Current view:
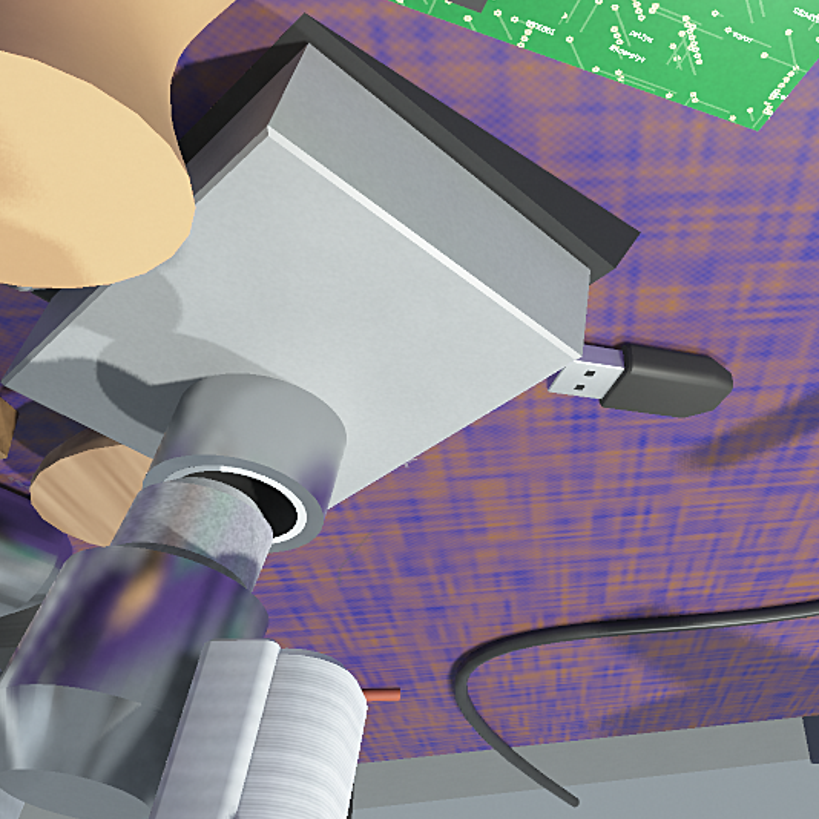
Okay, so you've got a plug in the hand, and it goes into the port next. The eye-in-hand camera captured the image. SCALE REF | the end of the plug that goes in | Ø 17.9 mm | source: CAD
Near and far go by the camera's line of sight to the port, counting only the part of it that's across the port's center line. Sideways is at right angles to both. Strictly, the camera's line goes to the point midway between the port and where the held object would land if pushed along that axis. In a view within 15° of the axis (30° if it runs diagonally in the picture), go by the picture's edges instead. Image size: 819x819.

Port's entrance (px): (234,506)
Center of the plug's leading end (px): (212,504)
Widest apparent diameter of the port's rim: 130 px
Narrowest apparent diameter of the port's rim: 64 px
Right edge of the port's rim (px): (296,523)
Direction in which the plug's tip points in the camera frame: [0.09, -0.72, 0.69]
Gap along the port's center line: 0.0083 m
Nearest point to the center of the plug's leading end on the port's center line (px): (216,555)
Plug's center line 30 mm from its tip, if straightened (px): (125,729)
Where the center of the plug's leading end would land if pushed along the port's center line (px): (232,454)

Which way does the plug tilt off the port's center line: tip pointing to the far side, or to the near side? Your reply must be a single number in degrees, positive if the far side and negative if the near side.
-2.2

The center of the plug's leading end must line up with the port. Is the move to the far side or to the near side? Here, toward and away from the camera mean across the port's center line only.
Far side

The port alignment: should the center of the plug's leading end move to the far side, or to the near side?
Far side

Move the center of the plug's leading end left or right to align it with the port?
Right

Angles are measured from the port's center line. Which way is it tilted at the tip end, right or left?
right

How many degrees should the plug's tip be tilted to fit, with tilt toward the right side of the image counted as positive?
-3.6°
